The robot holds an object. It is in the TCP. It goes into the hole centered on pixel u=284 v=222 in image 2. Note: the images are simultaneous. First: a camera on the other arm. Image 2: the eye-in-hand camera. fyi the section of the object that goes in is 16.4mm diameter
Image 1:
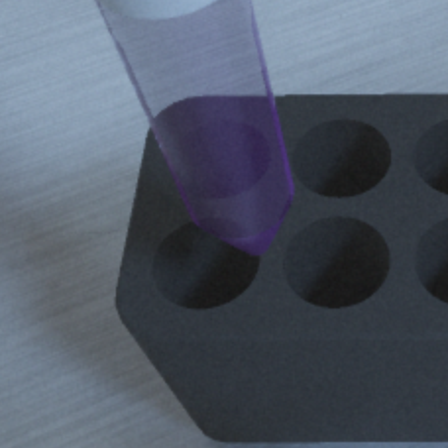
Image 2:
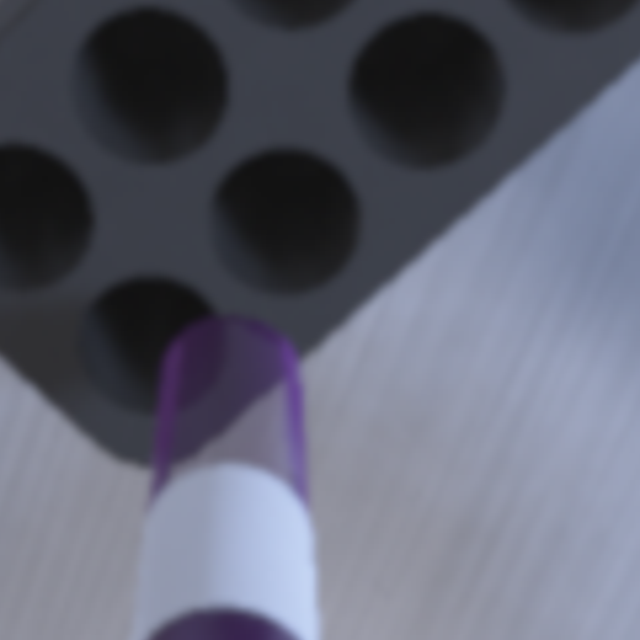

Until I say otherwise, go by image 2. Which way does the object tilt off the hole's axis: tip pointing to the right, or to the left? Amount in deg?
0 degrees
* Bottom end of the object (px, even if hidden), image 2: [233, 336]
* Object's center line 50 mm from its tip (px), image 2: [228, 514]

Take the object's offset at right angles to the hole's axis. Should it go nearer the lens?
Yes

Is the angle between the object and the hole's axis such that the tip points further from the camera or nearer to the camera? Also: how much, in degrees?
0 degrees
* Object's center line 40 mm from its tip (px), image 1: [200, 72]
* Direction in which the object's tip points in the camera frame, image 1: [0.01, 0.48, 0.88]
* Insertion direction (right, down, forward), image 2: [0.00, -0.45, 0.89]
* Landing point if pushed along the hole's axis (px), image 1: [267, 278]
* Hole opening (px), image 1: [336, 260]
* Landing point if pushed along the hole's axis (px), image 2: [234, 305]
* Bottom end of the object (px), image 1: [257, 245]
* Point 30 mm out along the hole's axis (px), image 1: [318, 156]
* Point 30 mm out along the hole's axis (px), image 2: [288, 304]
